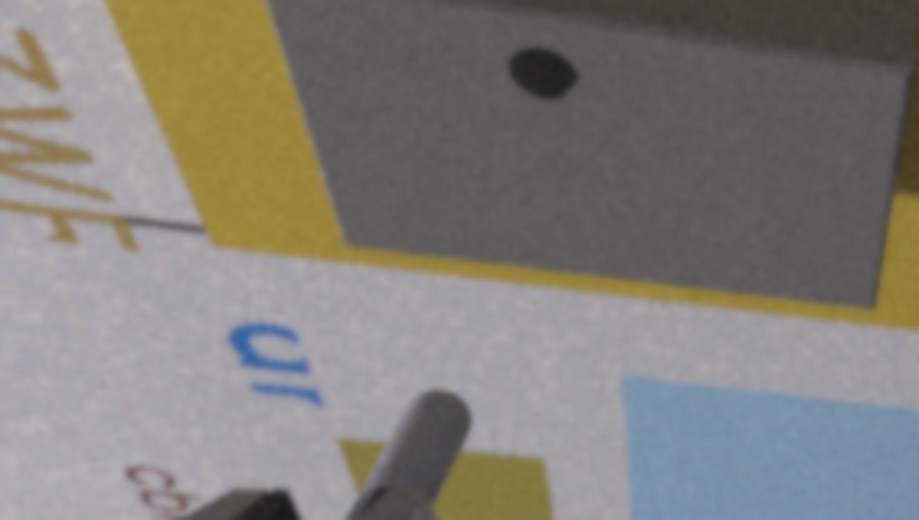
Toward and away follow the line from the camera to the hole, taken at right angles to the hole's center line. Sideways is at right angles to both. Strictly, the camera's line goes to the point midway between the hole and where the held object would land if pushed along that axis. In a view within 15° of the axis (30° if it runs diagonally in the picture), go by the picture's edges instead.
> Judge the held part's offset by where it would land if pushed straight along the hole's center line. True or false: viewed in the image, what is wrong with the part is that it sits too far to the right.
True

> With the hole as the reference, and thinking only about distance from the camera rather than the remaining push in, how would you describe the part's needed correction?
Closer to the camera

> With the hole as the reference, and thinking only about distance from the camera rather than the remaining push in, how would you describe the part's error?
Further from the camera than the target

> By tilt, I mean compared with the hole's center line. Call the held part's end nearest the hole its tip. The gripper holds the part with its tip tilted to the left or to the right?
The tip is tilted to the right.

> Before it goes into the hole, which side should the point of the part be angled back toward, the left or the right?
It should be angled back toward the left.

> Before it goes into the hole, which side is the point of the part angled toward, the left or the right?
It's angled toward the right.
